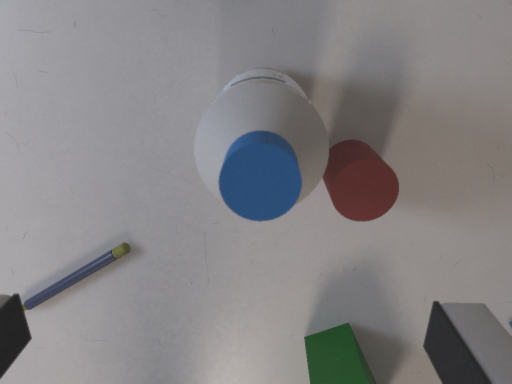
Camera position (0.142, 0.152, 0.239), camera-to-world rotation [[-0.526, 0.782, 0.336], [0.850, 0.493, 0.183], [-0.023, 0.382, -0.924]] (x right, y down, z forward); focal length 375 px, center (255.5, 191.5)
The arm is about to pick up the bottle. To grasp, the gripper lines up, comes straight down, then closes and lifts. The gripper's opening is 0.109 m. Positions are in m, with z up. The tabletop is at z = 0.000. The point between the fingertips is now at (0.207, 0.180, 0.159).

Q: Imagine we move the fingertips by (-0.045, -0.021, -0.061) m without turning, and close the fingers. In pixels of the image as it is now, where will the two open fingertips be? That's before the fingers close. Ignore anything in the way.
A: (107, 99) and (401, 101)

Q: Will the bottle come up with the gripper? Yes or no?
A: No

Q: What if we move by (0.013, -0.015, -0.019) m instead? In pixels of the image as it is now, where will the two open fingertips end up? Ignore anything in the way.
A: (4, 281) and (340, 287)

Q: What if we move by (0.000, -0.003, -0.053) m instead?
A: (96, 221) and (367, 225)

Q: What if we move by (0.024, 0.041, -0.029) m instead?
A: (152, 352) and (436, 358)

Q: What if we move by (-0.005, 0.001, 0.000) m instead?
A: (35, 306) and (442, 313)

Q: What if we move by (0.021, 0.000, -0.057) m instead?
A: (87, 259) and (340, 263)
